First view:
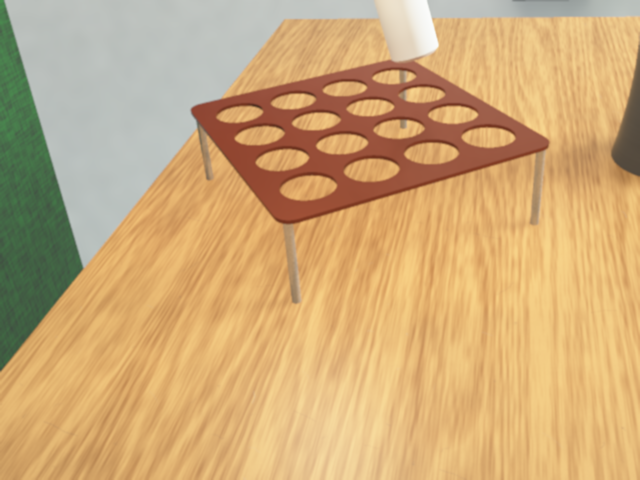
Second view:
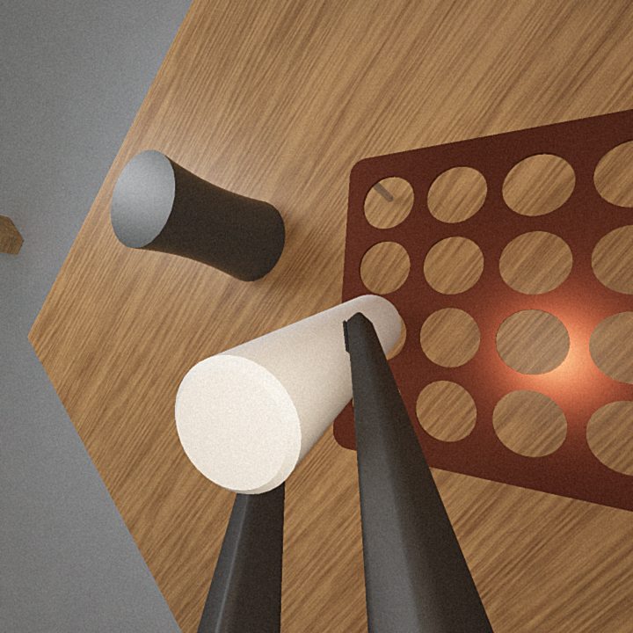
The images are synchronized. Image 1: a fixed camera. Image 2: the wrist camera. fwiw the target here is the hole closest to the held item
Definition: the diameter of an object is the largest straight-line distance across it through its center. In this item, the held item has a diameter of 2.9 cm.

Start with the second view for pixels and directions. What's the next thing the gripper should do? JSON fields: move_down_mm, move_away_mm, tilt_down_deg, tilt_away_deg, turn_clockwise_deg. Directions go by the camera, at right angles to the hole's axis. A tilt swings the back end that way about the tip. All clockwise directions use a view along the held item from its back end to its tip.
{"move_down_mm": 3.8, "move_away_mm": 5.9, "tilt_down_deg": -12, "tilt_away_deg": 11, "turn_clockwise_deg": 0}
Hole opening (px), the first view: (421, 93)
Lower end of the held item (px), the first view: (415, 55)
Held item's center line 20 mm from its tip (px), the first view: (406, 23)
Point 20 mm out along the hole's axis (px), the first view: (421, 62)
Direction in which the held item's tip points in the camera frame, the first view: [0.32, 0.86, 0.40]
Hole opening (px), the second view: (379, 333)
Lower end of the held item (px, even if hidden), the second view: (371, 324)
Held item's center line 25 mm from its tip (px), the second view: (357, 334)
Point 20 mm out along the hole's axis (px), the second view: (364, 331)
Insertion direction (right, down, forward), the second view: [0.51, 0.08, 0.86]
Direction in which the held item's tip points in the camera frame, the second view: [0.35, -0.15, 0.92]
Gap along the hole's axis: 26.8 mm
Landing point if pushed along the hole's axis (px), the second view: (390, 328)
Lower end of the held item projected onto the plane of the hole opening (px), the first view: (415, 96)
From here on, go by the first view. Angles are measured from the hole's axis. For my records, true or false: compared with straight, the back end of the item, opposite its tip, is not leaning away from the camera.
False
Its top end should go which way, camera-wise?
Toward the camera.
